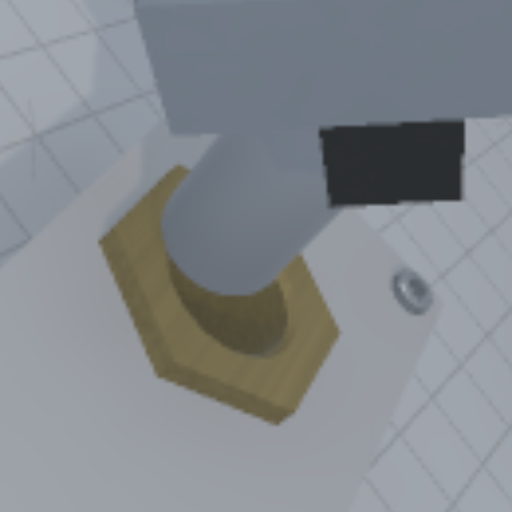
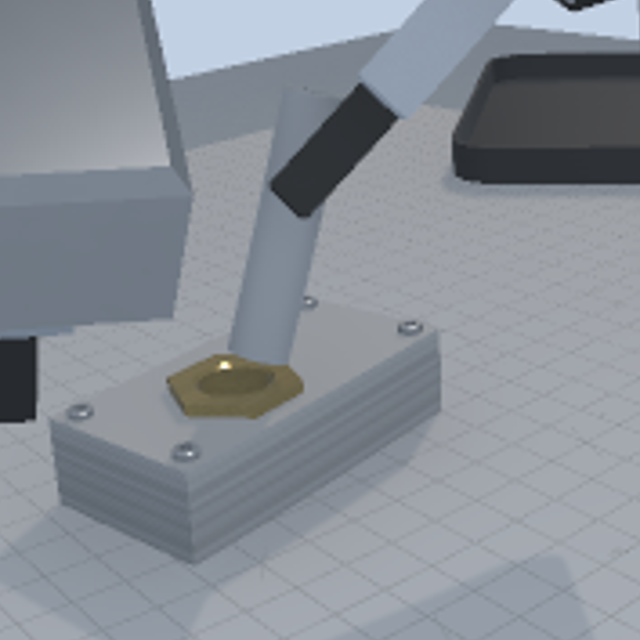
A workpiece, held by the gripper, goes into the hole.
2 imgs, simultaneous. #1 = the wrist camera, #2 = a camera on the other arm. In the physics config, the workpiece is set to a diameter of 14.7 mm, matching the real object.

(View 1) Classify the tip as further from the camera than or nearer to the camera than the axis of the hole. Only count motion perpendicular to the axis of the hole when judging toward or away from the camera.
nearer
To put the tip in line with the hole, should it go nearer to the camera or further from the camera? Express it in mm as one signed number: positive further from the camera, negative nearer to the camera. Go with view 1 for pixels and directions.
4.0
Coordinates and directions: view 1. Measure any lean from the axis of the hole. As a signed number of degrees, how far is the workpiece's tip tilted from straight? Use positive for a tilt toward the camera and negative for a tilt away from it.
-18°
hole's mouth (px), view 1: [233, 282]
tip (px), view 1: [224, 234]
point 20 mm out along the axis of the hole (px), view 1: [348, 187]
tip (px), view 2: [258, 354]
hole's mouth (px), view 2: [233, 379]
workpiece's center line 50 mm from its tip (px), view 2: [304, 141]
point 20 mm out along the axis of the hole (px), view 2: [226, 299]
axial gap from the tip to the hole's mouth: 6.3 mm
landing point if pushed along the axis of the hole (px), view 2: [260, 379]
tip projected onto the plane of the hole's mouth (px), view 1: [190, 264]
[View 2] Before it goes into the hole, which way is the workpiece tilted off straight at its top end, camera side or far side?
Far side
